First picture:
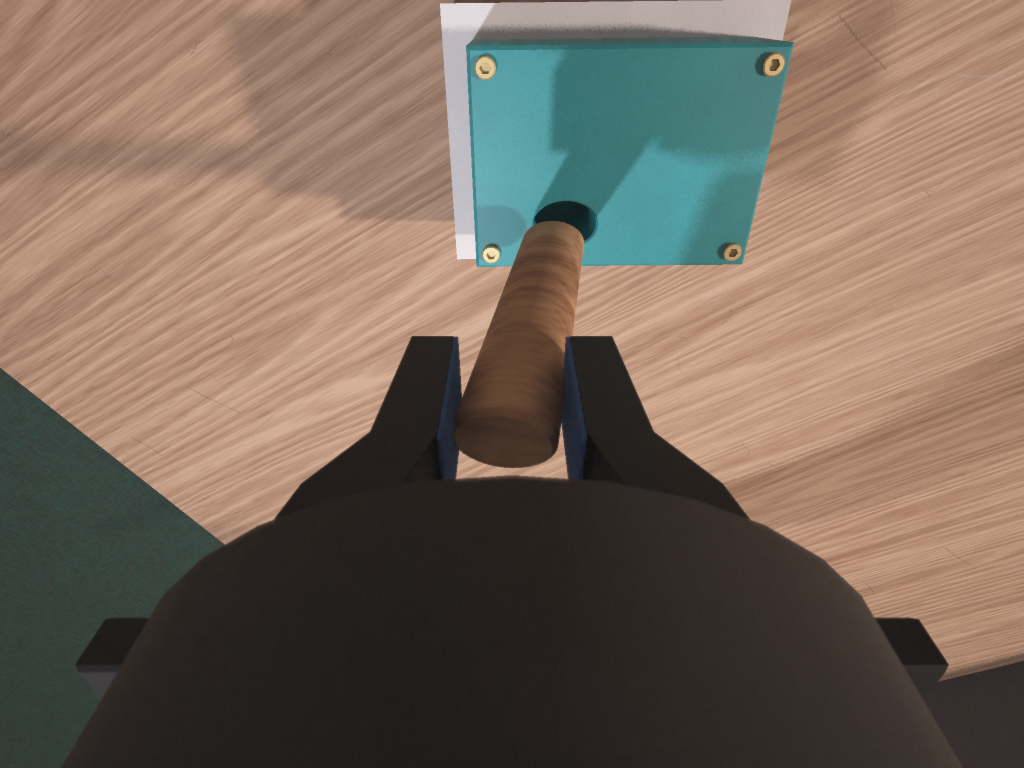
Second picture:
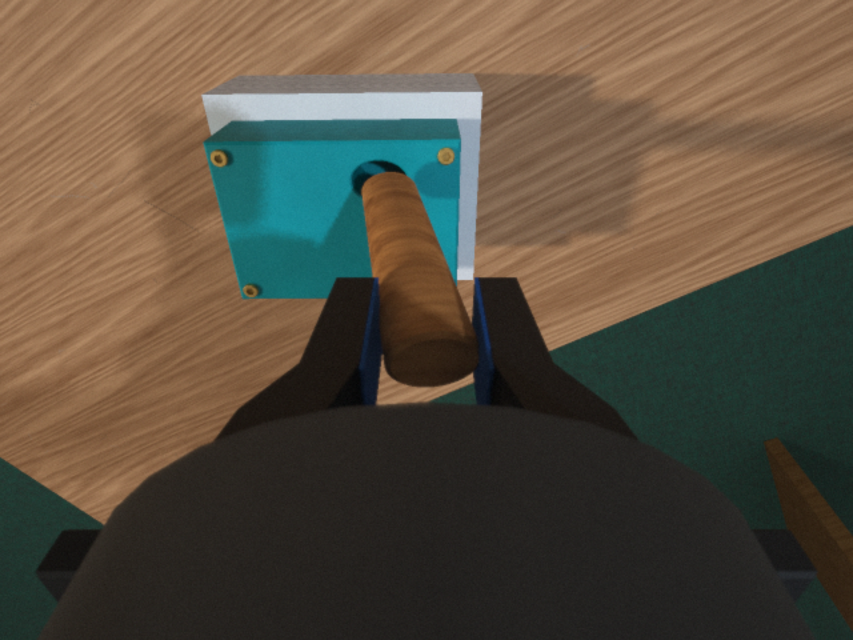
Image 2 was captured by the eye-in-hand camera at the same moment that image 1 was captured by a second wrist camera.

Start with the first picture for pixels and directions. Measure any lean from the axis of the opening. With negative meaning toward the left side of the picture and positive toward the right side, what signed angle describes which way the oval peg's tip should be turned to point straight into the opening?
-8°
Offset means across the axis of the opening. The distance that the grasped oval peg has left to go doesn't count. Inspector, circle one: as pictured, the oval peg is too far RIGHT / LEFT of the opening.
Left
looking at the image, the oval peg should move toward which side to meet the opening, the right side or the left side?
the right side
